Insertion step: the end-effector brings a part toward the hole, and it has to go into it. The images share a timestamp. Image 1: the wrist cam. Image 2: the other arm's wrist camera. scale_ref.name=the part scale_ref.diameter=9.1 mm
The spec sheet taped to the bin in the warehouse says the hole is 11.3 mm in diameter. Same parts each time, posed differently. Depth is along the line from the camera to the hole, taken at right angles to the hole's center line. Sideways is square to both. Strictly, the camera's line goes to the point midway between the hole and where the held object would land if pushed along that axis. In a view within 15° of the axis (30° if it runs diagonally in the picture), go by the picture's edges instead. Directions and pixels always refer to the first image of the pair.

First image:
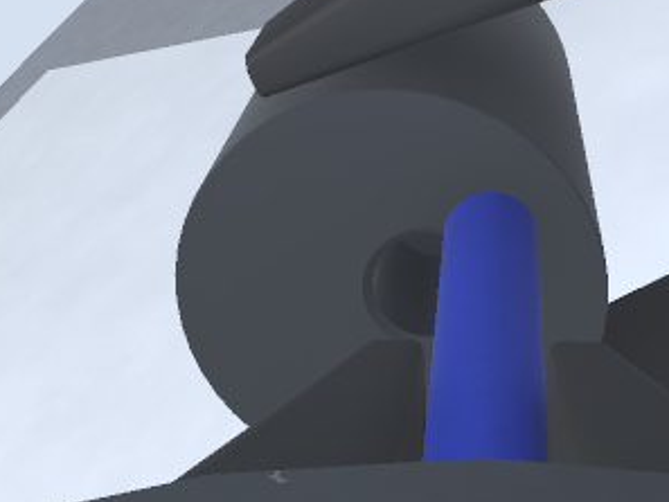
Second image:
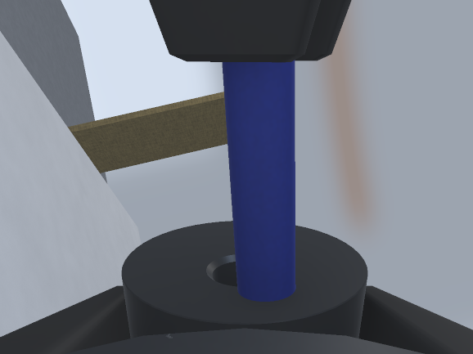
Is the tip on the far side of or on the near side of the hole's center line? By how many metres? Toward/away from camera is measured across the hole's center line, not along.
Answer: 0.0064 m to the near side

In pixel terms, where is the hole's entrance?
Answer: (429, 290)

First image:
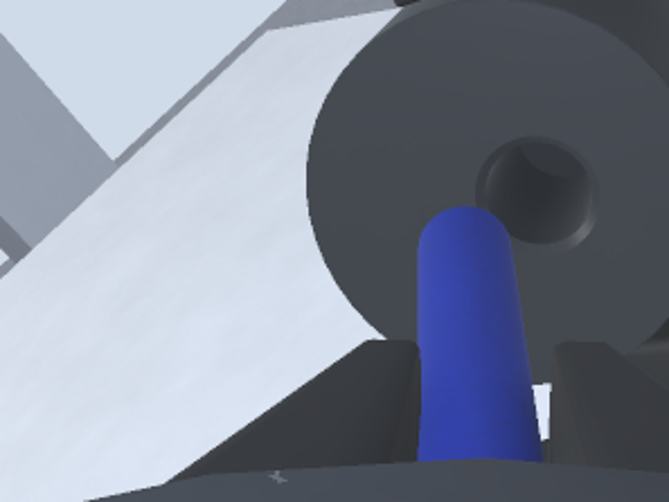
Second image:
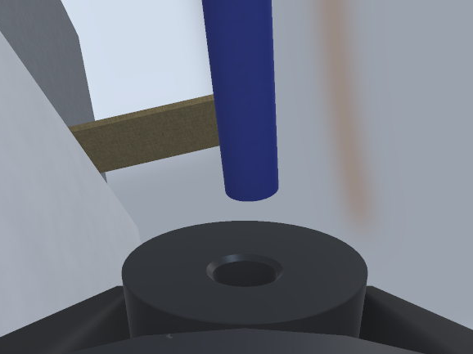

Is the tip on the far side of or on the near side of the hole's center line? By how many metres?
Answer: 0.0027 m to the far side

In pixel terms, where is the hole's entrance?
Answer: (537, 197)
